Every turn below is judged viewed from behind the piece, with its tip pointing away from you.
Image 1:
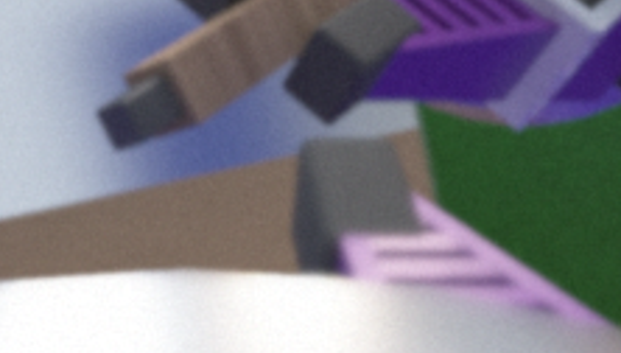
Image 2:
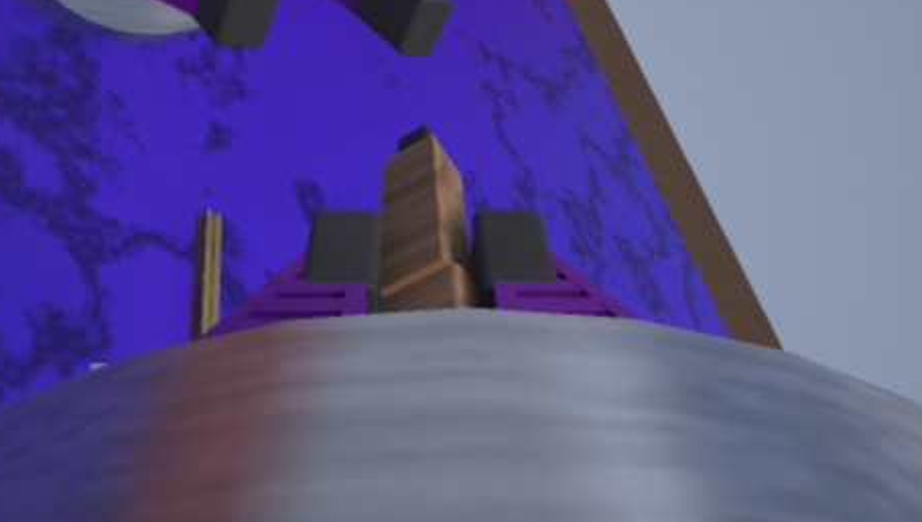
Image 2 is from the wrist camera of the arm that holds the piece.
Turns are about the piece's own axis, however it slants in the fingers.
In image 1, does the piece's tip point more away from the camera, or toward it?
toward
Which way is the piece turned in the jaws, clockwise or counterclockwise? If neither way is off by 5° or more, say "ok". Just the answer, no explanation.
counterclockwise
